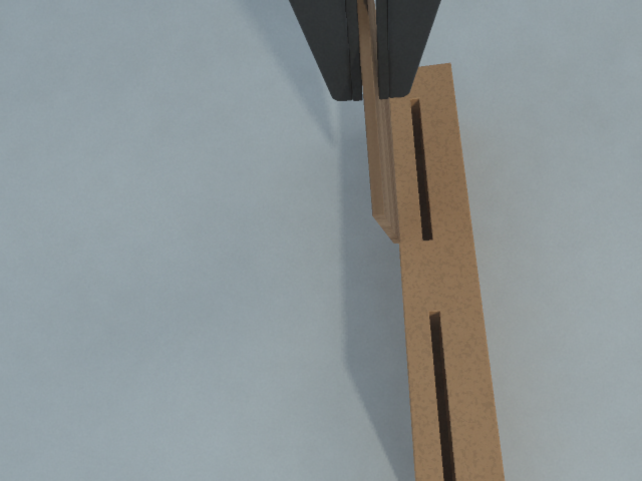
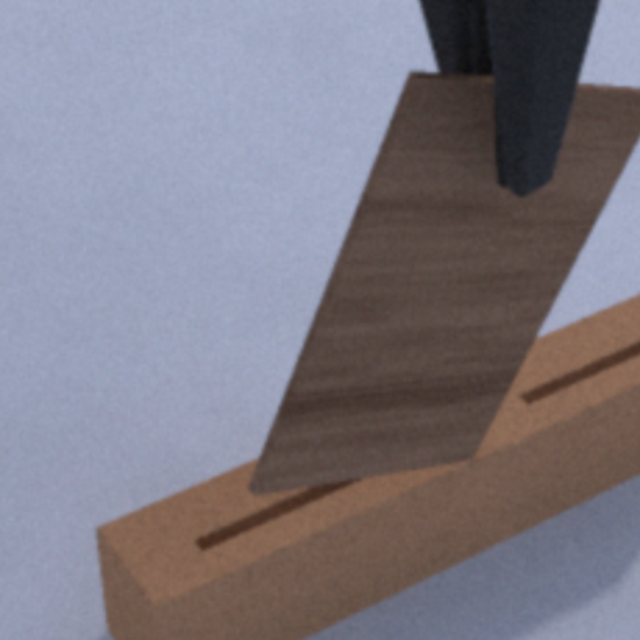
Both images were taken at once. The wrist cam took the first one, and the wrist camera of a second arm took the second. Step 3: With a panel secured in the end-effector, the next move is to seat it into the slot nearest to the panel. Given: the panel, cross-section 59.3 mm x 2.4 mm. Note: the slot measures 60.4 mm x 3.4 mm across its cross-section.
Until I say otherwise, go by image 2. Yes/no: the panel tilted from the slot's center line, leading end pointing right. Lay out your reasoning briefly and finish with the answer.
Leading end at (366, 474)
50 mm back along its center line: (464, 259)
If it were straight, that would be at (390, 275)
The difference has a component of 74.9 px right
At about 5.66 px/mm, that's 74.9 / 5.66 = 13.2 mm
Its upper end leans asin(13.2 / 50) = 15° that way, so its leading end points left
So: no
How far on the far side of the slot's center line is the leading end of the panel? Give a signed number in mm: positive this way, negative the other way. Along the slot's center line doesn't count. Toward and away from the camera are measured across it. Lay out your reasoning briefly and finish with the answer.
Image 2: leading end at (366, 474), slot at (319, 490)
Image 1: leading end at (390, 158), slot at (420, 165)
Let g be the gap along the axis, d the offset away from image 2's camera, and s the offset to the right in image 2
s ≈ 9.4 mm
In image 2 it looks 4.1 mm out along the axis: 0.68 g + 0.73 d - 0.02 s = 4.1
In image 1 it looks 2.9 mm out along the axis: 0.52 g - 0.5 d - 0.69 s = 2.9
Solving: g = 12.5 mm, d = -5.8 mm
So: -5.8
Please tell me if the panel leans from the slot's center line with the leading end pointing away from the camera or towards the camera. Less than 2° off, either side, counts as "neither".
towards
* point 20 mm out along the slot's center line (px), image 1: (419, 134)
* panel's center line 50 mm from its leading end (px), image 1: (379, 116)
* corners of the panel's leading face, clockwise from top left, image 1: (380, 77), (387, 76), (400, 242), (393, 243)
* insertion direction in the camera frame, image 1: [0.17, 0.40, 0.90]
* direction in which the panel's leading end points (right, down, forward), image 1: [0.16, 0.07, 0.98]
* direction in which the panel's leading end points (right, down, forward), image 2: [-0.30, 0.71, 0.64]
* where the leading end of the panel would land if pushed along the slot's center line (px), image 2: (361, 515)
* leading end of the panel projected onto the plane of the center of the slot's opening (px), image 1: (393, 176)
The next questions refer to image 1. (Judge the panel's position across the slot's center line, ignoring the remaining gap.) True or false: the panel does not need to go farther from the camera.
False
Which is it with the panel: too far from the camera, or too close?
Too close to the camera, 3.6 mm.
